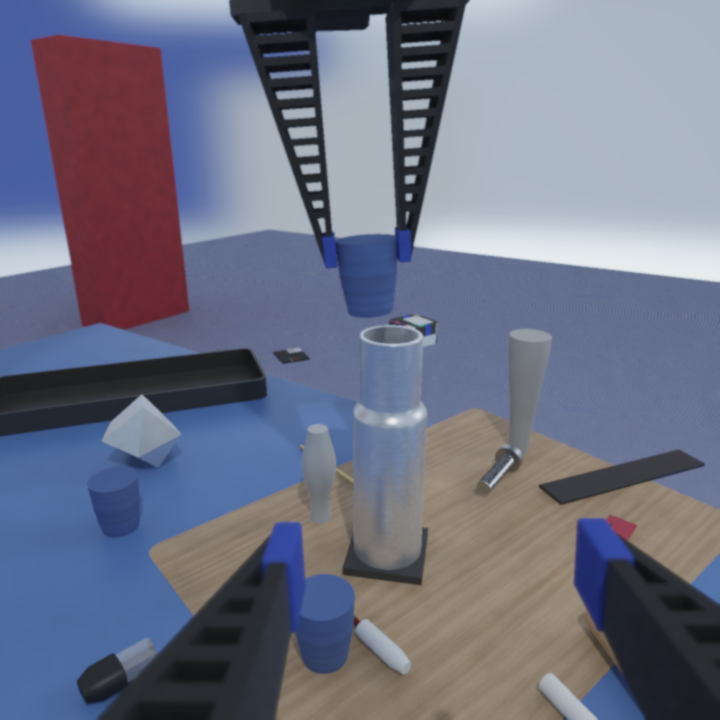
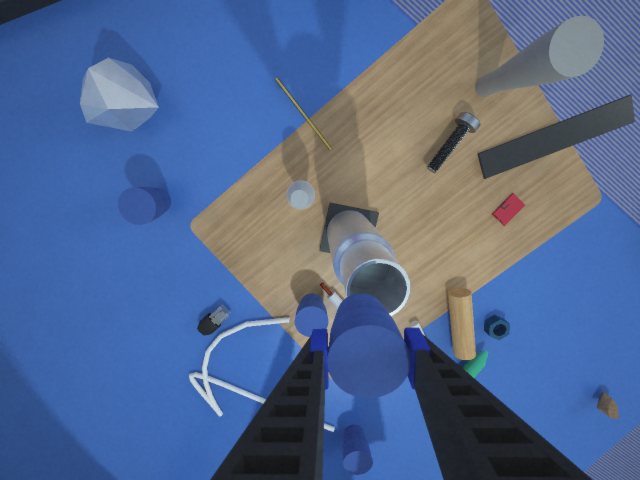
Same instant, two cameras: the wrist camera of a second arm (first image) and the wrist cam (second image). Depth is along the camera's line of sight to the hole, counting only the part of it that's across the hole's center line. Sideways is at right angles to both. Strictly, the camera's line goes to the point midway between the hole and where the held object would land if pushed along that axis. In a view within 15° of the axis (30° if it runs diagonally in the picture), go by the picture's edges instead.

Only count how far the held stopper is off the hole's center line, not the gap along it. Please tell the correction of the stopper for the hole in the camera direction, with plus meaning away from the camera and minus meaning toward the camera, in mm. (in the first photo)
+7 mm
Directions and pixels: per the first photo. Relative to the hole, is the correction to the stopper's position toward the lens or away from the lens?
Away from the lens
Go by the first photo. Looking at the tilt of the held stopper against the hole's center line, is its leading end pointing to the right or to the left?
right
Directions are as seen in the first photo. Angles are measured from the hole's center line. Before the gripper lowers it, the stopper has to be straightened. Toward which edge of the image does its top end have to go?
Right
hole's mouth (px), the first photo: (391, 334)
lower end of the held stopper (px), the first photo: (370, 311)
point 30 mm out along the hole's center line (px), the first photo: (392, 276)
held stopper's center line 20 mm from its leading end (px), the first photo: (367, 270)
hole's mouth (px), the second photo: (378, 290)
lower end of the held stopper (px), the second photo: (360, 315)
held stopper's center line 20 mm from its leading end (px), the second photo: (364, 339)
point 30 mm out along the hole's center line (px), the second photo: (393, 319)
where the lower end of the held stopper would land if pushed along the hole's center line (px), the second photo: (356, 302)
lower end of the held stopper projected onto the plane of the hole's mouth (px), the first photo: (370, 339)
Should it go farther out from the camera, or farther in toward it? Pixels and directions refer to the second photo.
Farther in toward the camera, 2 mm.
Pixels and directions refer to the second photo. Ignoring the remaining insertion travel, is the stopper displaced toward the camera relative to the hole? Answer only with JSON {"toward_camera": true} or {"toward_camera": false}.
{"toward_camera": false}
